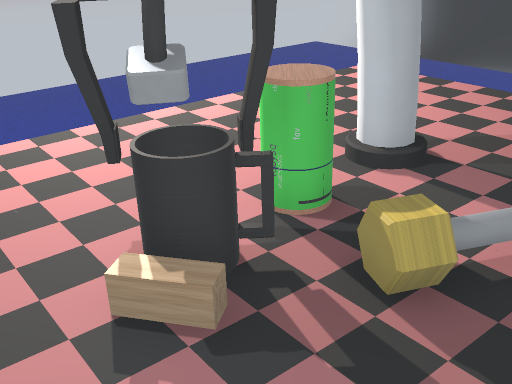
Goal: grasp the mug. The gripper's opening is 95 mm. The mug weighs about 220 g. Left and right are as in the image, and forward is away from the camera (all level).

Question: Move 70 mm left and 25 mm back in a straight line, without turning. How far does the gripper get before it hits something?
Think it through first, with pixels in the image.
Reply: Path of the gripper's tip: (181, 154) to (85, 168)
Height above the table: 71 mm to 71 mm
After 27 mm, a finger hits the mug at (206, 125).
Answer: About 27 mm
